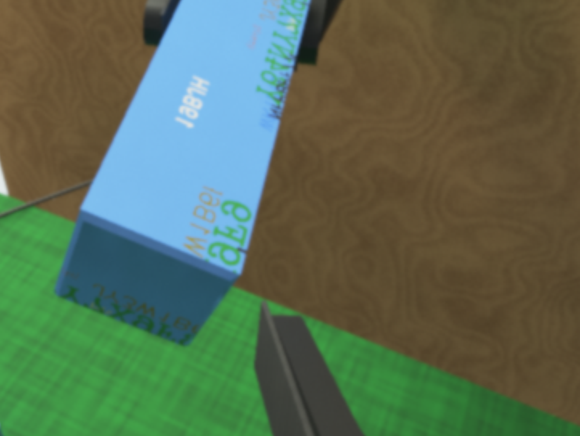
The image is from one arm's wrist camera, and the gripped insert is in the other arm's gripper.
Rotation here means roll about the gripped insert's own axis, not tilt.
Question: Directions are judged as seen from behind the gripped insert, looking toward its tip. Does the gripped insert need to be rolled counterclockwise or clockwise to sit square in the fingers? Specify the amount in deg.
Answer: clockwise, 19°
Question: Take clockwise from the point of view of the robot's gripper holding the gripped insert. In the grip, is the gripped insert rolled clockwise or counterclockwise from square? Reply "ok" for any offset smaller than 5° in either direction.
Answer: counterclockwise
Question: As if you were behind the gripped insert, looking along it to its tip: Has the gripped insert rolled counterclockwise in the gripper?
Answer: yes
